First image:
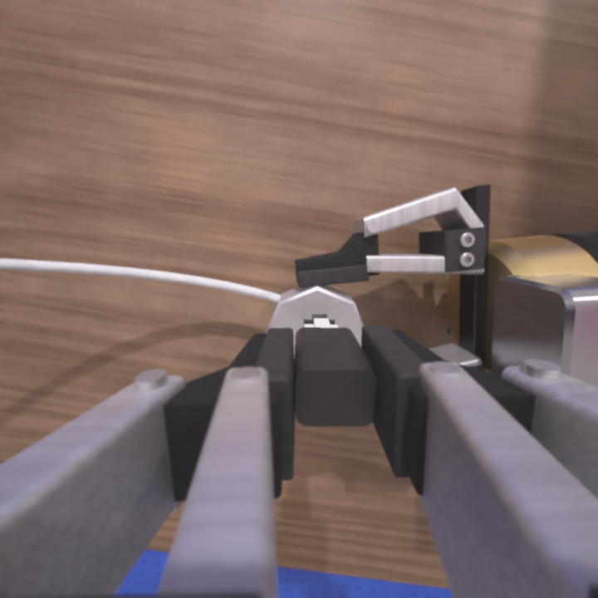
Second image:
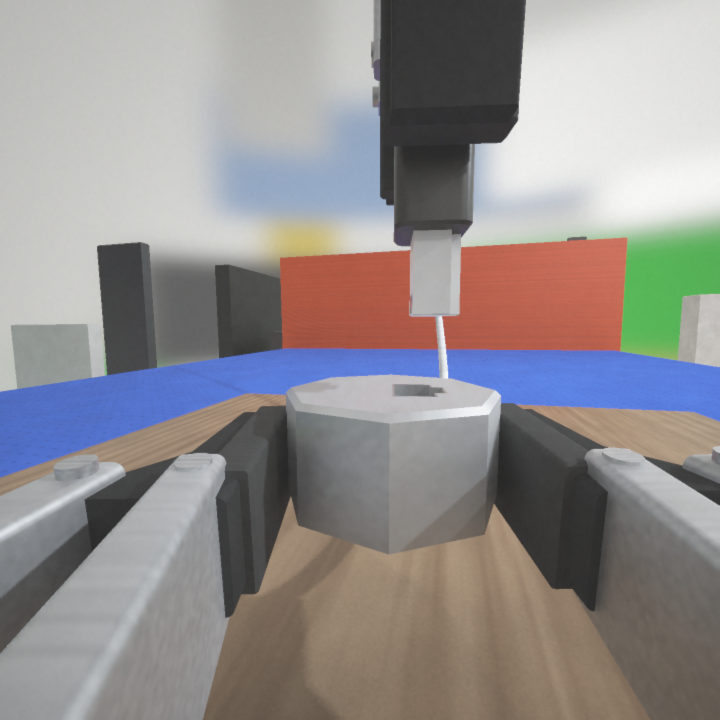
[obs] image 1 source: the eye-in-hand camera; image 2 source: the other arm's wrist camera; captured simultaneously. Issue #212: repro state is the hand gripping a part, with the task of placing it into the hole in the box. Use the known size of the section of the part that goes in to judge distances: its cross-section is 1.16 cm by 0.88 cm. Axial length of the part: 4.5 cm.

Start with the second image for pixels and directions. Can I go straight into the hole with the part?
Not yet. Move the part 3 mm to the left and 1 mm nearer to the camera. Then guide it straight in.
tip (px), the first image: (320, 333)
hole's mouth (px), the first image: (319, 328)
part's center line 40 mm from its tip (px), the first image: (332, 386)
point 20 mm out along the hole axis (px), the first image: (323, 345)
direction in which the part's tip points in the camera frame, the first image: [0.00, -0.19, 0.98]
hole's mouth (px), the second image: (413, 390)
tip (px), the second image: (428, 315)
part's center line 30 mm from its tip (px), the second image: (430, 154)
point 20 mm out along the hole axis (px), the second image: (414, 287)
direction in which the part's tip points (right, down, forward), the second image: [0.00, 1.00, 0.10]
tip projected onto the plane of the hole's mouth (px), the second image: (426, 389)
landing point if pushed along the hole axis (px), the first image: (317, 322)

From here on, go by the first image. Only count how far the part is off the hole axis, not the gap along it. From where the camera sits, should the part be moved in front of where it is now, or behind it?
behind

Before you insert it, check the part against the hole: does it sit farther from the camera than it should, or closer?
Closer
